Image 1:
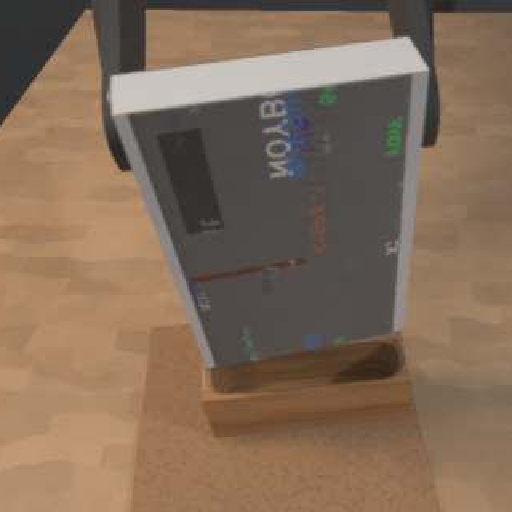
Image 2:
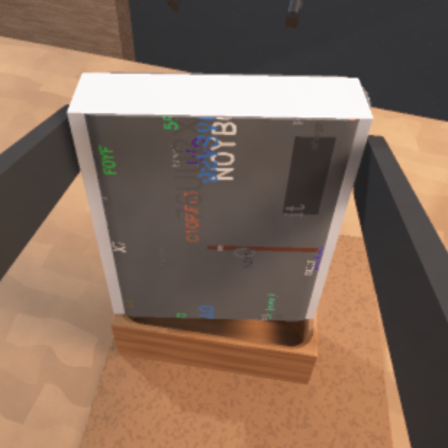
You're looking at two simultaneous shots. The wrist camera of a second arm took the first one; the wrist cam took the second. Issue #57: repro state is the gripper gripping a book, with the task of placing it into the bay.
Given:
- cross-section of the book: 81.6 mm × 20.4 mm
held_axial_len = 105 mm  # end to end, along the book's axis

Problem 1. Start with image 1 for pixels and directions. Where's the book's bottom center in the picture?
[301, 331]

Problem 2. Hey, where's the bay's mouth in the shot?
[305, 364]

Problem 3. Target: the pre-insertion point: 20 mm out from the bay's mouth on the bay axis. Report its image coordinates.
[301, 333]

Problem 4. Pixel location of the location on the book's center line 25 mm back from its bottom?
[296, 288]

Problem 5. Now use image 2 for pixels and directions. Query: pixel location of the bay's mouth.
[215, 309]

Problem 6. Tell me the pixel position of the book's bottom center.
[215, 295]

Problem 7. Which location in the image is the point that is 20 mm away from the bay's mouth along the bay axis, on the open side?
[216, 285]

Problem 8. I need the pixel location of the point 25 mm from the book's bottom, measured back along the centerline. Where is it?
[216, 260]

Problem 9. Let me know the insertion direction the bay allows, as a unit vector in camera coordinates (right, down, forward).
[0.00, 0.75, 0.66]

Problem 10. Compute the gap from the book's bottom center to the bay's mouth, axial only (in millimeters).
17.8

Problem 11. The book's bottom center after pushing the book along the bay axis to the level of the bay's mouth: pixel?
[214, 316]

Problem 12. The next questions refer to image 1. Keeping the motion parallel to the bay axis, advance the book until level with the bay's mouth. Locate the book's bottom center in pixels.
[305, 358]

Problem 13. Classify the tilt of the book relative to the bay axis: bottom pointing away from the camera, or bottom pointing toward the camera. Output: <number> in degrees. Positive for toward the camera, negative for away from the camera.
-1.5

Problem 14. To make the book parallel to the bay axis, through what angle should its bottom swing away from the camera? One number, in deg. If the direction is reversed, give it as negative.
-1.5

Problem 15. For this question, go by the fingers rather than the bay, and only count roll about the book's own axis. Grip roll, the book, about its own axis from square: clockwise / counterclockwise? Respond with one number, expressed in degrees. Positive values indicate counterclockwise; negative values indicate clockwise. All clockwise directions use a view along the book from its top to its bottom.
7.2

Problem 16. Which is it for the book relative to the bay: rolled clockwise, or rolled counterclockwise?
counterclockwise

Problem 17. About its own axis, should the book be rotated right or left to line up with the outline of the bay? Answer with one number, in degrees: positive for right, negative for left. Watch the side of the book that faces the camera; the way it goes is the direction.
-7.2

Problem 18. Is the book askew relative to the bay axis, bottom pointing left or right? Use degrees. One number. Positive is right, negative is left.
0.2

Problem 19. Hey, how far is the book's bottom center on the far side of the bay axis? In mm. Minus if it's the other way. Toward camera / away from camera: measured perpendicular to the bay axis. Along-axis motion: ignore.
3.1

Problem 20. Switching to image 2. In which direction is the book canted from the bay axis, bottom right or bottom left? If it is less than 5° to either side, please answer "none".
none
